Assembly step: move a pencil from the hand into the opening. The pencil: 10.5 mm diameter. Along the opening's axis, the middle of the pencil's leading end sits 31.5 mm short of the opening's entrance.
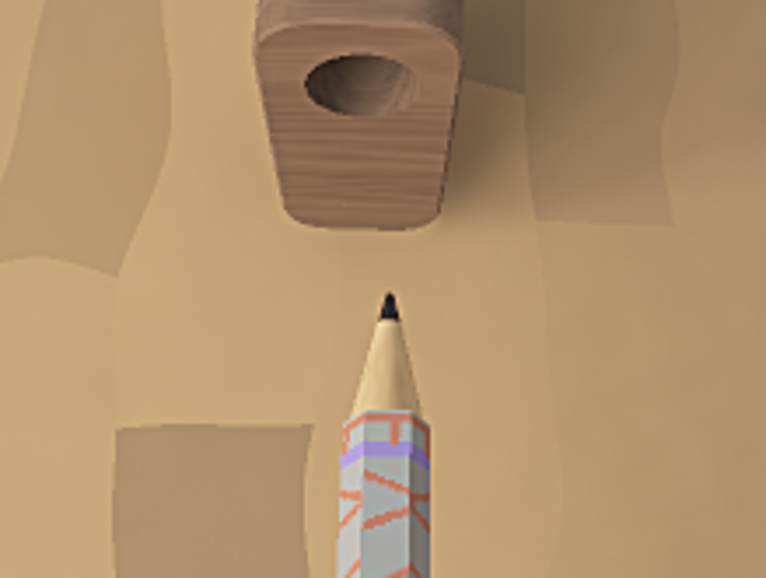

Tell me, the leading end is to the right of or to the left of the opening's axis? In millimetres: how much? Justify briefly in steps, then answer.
Leading end at [389, 295], opening at [363, 87]
Gap along the axis ≈ 31.5 mm
Pushed straight in, it lands at [395, 87]
Its miss has a component of 32.6 px to the right
Scale that way ≈ 7.08 px/mm
Offset = 32.6 / 7.08 = 4.6 mm
Answer: right, 4.6 mm

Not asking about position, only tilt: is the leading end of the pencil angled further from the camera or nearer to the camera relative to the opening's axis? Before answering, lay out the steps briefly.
If it were straight, the pencil would be seen about 70° from end-on
It's seen about 59° from end-on
Its tail end leans 70 - 59 = 11° nearer to the camera, so its leading end points further from the camera
Answer: further

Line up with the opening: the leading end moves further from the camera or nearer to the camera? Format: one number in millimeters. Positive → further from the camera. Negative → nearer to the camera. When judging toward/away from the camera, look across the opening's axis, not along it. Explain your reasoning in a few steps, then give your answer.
Leading end at [389, 295], opening at [363, 87]
Gap along the axis ≈ 31.5 mm
Pushed straight in, it lands at [395, 87]
Its miss has a component of 1.2 px nearer to the camera
Scale that way ≈ 3.8 px/mm
Offset = 1.2 / 3.8 = 0.3 mm
Answer: 0.3

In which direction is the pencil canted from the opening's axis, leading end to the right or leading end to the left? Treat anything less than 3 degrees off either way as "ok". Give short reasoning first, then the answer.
Leading end at [389, 295]
30 mm back along its center line: [384, 521]
If it were straight, that would be at [382, 530]
The difference has a component of 0.8 px to the right
At about 8.49 px/mm, that's 0.8 / 8.49 = 0.1 mm
Its tail end leans asin(0.1 / 30) = 0° that way
Answer: ok

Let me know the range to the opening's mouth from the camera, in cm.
13.3 cm

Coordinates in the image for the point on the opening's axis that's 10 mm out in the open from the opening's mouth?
[360, 148]

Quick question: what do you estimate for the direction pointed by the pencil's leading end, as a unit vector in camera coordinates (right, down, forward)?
[0.03, -0.91, 0.41]

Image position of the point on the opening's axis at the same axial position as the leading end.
[354, 294]

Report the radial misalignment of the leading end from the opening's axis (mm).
4.6 mm
